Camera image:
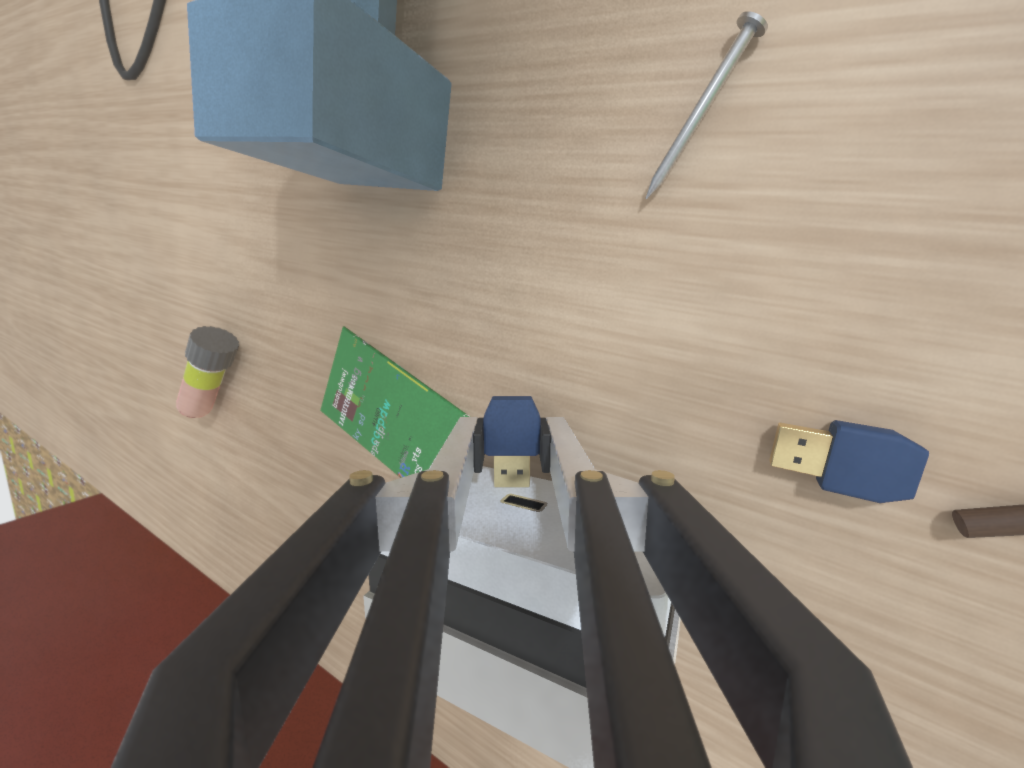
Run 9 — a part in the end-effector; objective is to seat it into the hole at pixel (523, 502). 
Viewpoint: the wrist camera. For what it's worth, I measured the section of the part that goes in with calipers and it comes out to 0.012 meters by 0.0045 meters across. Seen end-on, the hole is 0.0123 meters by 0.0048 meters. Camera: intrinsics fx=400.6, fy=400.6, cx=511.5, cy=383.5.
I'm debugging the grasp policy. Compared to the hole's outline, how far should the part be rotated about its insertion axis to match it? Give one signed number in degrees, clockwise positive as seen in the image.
27°

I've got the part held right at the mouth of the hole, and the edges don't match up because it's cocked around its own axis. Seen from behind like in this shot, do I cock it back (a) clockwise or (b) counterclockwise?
a

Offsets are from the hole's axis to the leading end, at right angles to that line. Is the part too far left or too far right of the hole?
left

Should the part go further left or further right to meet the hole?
right

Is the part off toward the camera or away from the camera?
away from the camera

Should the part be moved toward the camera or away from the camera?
toward the camera

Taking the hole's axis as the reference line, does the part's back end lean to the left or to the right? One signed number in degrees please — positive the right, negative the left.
0

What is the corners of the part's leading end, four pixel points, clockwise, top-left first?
x=494, y=481, x=529, y=481, x=529, y=487, x=494, y=487

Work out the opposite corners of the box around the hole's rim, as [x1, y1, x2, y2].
[503, 495, 544, 510]

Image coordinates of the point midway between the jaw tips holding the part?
x=512, y=434

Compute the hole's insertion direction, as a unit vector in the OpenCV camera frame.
[0.00, 0.98, 0.20]

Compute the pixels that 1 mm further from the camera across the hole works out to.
1.6

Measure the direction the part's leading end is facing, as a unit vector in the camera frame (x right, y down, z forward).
[0.00, 0.98, 0.20]

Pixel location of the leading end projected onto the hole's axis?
x=523, y=502

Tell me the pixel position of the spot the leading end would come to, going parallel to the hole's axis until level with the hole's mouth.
x=511, y=485
